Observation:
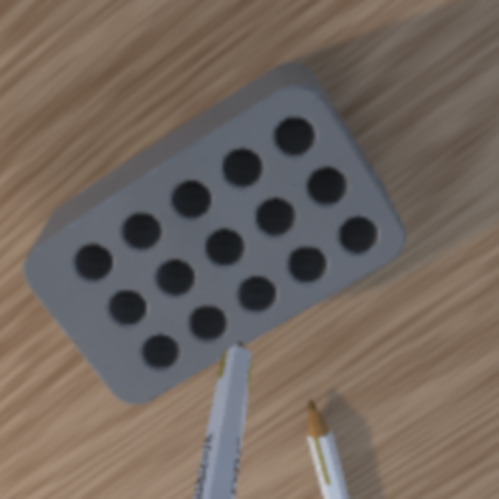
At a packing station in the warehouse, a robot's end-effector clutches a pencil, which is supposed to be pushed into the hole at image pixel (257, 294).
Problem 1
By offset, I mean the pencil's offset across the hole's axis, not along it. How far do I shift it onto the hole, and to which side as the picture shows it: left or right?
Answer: 5.0 mm to the right
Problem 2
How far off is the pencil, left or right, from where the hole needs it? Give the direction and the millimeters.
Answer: 5.0 mm left
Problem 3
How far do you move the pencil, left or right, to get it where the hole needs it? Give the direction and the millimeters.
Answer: 5.0 mm right
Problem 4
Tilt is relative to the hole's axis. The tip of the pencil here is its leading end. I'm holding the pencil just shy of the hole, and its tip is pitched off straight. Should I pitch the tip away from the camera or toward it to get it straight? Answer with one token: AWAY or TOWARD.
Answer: TOWARD
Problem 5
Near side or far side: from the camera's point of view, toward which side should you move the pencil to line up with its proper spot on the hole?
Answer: Near side
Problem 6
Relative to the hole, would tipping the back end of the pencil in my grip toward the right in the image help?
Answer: Yes
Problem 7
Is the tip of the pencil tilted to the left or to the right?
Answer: The tip is tilted to the right.
